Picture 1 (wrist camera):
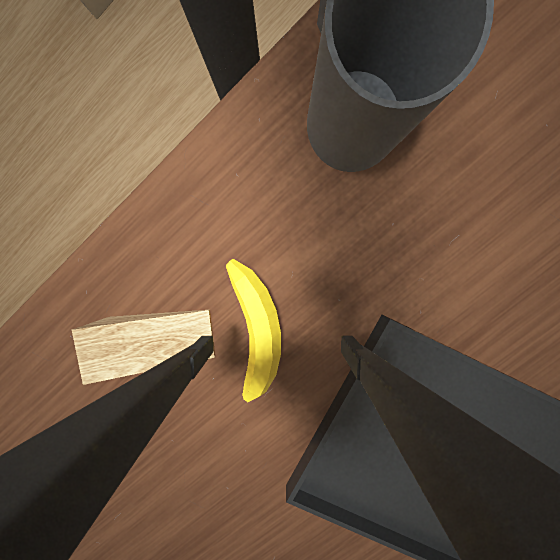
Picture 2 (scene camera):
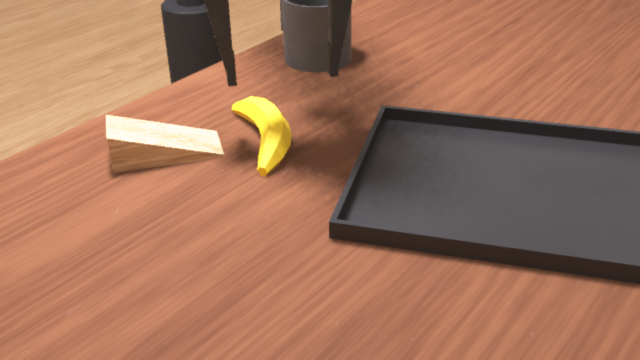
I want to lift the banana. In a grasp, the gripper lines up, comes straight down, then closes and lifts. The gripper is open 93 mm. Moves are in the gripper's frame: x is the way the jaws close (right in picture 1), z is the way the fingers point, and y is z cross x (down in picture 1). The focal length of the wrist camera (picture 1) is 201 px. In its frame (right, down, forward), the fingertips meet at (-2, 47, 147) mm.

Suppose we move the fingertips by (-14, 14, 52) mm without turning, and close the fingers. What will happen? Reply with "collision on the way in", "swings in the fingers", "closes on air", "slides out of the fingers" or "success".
success

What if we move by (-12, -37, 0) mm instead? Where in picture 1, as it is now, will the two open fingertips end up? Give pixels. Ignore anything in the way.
(194, 294) and (324, 293)

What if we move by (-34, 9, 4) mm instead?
(171, 352) and (294, 352)
